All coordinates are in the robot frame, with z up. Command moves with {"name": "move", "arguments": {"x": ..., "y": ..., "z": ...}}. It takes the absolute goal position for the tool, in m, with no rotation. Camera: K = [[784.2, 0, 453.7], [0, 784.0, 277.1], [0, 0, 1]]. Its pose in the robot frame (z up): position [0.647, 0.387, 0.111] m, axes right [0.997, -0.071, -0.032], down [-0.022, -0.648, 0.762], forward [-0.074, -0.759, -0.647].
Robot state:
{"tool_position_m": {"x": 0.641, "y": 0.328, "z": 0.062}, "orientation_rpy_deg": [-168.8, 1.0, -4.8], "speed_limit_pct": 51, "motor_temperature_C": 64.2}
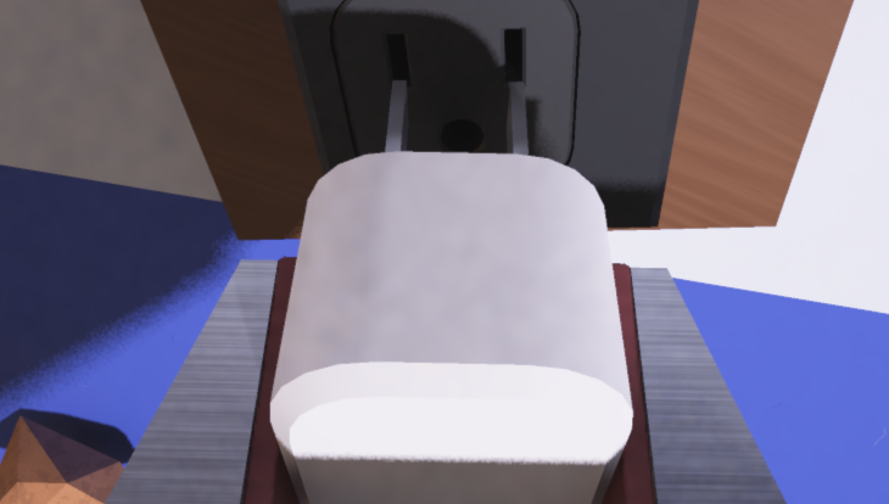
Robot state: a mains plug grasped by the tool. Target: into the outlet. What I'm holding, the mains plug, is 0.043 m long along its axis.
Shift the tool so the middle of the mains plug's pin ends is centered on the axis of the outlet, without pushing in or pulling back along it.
{"name": "move", "arguments": {"x": 0.641, "y": 0.331, "z": 0.062}}
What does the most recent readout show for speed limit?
51%
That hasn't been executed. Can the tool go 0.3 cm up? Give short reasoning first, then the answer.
Now at {"x": 0.641, "y": 0.328, "z": 0.062}
Move by {"x": 0.000, "y": 0.000, "z": 0.003}
x: 0.641 + 0.000 = 0.641
y: 0.328 + 0.000 = 0.328
z: 0.062 + 0.003 = 0.065
Answer: {"name": "move", "arguments": {"x": 0.641, "y": 0.328, "z": 0.065}}
